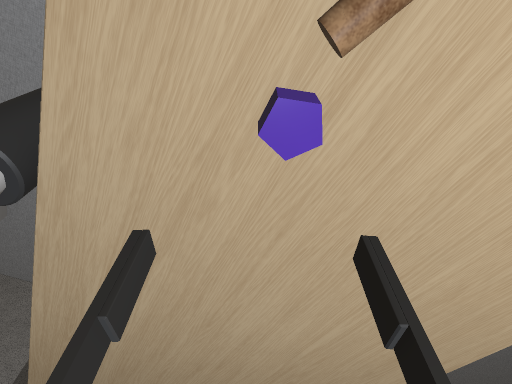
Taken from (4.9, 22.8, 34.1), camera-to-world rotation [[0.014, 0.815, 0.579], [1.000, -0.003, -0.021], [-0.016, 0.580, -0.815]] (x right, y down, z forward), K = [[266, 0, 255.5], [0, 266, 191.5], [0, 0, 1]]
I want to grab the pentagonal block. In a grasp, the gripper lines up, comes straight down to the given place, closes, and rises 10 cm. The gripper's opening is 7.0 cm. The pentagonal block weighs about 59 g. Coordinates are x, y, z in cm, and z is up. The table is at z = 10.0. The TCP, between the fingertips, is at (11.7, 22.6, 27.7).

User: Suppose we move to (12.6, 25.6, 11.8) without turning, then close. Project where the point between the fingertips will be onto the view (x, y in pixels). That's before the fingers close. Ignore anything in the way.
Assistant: (294, 114)

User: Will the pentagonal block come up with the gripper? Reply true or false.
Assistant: true

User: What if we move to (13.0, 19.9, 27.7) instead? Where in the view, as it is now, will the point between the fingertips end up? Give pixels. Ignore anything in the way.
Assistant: (185, 267)

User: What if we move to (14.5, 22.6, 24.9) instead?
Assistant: (256, 242)
